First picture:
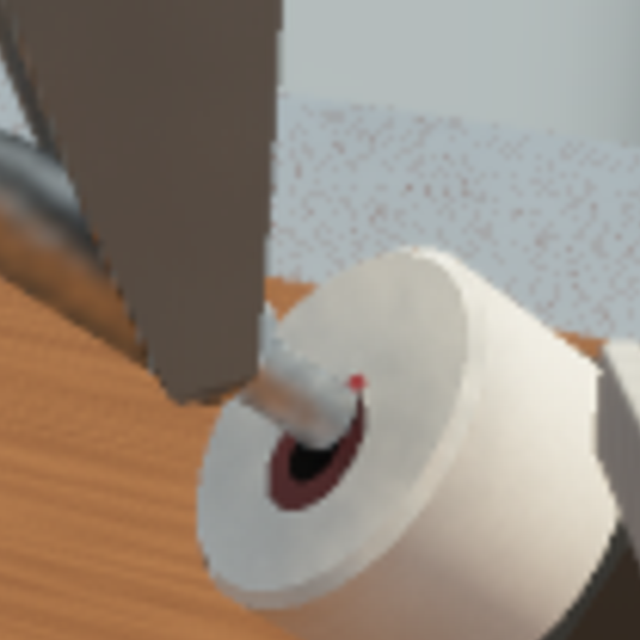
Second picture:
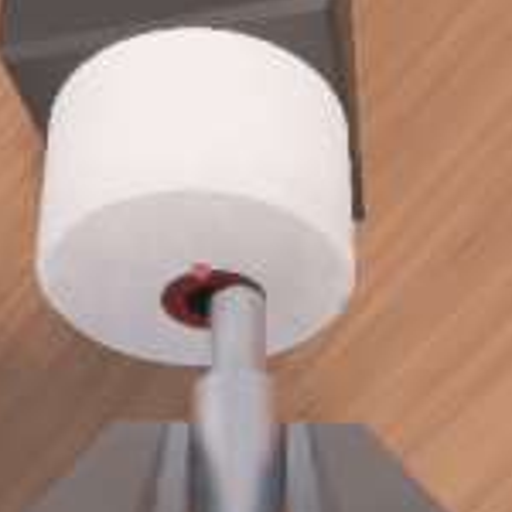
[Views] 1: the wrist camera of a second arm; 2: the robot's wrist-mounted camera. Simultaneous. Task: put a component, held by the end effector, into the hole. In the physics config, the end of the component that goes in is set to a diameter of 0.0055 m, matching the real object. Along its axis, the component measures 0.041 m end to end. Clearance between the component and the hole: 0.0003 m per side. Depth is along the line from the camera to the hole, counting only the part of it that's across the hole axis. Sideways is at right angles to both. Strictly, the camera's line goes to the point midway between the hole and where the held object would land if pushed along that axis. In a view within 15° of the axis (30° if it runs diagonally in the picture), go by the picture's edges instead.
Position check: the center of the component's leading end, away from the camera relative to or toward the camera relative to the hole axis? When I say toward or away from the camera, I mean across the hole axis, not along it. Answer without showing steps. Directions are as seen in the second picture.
Toward
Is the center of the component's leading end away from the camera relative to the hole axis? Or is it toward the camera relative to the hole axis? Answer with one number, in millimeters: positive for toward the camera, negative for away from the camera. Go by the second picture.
3.3
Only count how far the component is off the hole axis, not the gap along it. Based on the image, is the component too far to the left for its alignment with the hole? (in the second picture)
No
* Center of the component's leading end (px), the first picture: (337,422)
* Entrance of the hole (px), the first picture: (315,449)
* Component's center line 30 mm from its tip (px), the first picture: (34,223)
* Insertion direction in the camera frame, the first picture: [0.74, 0.45, 0.50]
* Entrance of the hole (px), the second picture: (214,301)
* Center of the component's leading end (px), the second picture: (237,296)
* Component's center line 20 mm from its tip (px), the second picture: (237,479)
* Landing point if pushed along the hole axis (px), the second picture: (237,282)
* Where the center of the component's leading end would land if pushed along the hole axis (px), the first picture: (352,432)
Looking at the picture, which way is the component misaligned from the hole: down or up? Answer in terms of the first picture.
Up
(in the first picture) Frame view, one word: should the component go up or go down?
down
